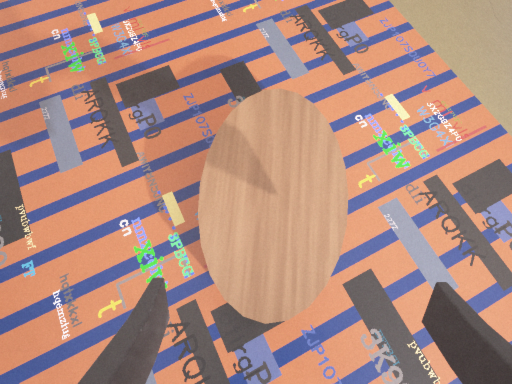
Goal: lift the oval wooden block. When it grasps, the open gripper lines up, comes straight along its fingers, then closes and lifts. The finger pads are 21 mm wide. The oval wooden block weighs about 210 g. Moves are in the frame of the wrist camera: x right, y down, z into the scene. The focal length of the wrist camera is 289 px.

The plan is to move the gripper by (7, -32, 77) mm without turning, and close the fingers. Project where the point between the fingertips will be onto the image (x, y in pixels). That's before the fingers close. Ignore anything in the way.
(291, 206)

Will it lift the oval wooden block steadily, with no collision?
No.

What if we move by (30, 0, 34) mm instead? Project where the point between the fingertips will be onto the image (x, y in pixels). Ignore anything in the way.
(348, 274)

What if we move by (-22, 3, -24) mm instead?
(236, 341)

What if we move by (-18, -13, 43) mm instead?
(252, 246)

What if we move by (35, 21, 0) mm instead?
(390, 357)

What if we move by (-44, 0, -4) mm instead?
(179, 305)

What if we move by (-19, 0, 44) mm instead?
(250, 269)
